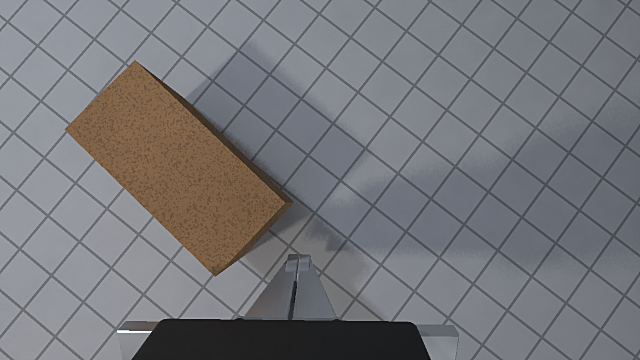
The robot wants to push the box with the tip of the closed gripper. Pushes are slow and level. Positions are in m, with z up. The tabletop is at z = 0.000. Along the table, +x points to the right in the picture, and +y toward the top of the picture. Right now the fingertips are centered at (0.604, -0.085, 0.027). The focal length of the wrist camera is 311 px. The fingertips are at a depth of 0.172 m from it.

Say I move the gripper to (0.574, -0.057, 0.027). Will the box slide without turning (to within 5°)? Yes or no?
Yes

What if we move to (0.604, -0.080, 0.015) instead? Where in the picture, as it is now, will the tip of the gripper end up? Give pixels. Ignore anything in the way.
(300, 254)

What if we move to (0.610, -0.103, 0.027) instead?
(309, 300)

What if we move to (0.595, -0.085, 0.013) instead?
(285, 262)

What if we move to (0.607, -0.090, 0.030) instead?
(304, 278)

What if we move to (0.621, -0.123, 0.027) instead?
(329, 337)

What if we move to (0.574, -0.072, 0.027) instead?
(245, 243)
